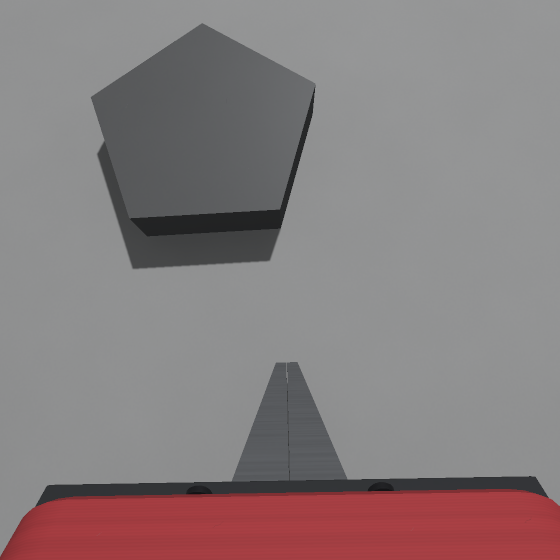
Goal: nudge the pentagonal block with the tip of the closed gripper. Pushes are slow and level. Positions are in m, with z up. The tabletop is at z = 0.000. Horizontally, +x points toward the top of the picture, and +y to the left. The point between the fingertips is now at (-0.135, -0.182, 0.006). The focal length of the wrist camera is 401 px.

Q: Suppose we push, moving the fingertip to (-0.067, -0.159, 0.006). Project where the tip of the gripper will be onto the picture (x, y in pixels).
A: (219, 166)

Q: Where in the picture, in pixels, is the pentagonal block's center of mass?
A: (208, 137)

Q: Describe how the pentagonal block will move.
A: It slides along with almost no turn.

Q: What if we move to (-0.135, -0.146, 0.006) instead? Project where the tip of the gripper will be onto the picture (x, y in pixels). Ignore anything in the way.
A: (169, 369)

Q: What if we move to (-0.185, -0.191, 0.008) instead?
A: (320, 555)
